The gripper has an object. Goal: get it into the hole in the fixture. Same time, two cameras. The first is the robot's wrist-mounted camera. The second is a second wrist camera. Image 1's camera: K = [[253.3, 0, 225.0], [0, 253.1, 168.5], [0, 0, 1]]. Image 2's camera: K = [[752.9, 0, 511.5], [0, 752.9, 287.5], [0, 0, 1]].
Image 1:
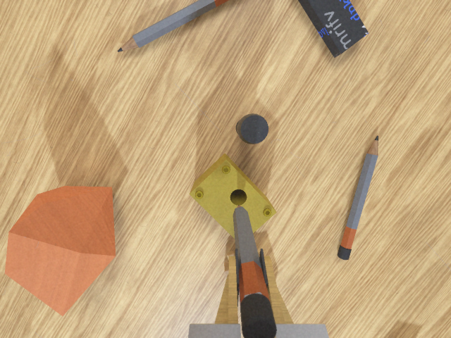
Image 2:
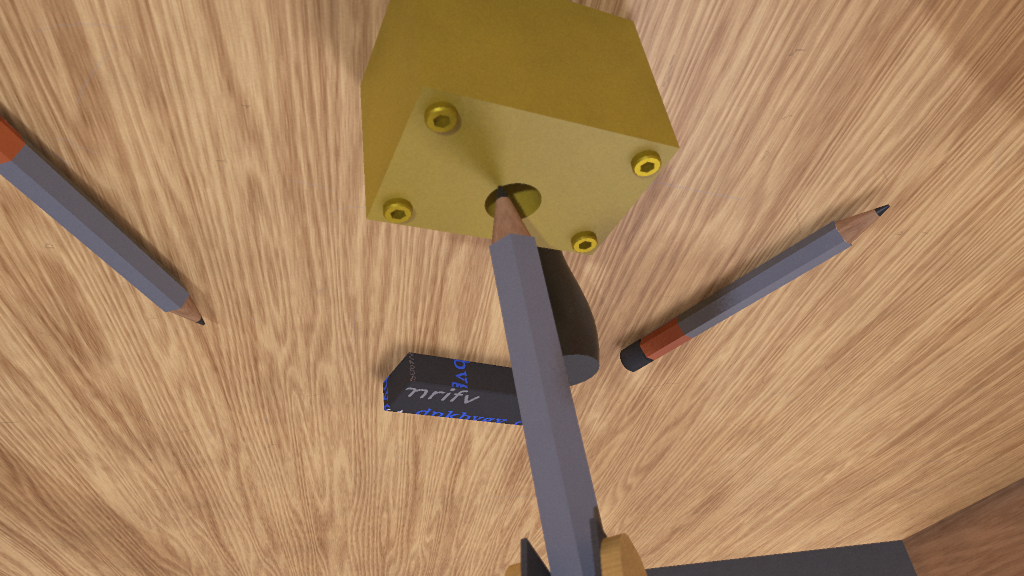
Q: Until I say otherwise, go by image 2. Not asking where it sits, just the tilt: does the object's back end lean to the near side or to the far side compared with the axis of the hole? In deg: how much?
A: 1° to the near side
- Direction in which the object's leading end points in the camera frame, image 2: [-0.16, -0.81, 0.56]

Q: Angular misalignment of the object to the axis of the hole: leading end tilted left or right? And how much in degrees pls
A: 1° left
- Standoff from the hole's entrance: 0.2 mm
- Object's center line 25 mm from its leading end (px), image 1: (240, 217)
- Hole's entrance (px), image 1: (238, 197)
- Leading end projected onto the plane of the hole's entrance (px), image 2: (499, 186)
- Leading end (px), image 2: (499, 187)
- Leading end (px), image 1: (239, 205)
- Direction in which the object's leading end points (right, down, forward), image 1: [0.00, -0.18, 0.98]
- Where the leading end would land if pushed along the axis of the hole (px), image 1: (239, 205)
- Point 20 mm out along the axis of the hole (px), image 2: (526, 274)

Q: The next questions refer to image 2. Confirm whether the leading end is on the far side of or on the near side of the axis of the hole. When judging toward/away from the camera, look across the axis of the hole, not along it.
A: Near side

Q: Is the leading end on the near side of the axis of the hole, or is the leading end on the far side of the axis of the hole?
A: Near side
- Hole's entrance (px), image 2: (513, 202)

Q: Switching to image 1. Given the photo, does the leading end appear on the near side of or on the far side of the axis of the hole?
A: Far side

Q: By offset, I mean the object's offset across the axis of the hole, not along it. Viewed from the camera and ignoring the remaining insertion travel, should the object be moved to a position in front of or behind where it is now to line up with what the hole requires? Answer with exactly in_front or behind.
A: in_front
